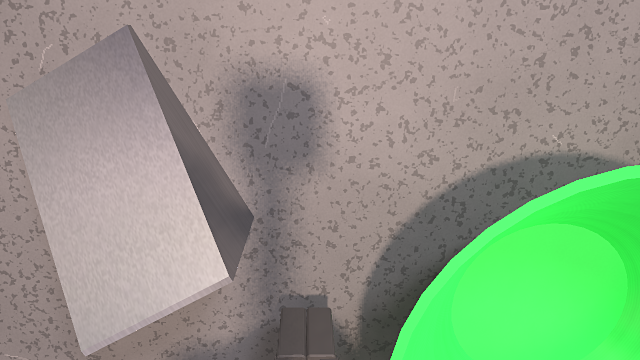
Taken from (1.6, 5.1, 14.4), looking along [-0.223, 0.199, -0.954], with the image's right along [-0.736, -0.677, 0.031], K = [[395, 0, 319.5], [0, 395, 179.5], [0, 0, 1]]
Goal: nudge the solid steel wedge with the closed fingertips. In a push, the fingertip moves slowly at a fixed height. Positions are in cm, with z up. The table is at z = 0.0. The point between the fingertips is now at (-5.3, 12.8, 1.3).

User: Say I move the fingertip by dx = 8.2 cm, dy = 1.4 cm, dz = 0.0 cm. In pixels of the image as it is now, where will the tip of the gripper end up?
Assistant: (107, 227)

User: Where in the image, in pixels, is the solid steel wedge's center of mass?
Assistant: (141, 201)

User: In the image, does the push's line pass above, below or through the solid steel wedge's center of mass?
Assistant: Below it

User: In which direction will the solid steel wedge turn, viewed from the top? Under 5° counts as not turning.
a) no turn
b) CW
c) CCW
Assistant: b

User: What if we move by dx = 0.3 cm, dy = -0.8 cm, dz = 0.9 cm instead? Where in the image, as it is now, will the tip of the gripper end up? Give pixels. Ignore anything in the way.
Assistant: (314, 329)

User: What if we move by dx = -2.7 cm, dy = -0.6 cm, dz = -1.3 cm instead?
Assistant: (361, 336)

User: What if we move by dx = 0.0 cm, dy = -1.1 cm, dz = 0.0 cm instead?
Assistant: (325, 312)

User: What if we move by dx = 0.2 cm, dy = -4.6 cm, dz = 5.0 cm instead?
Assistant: (424, 343)
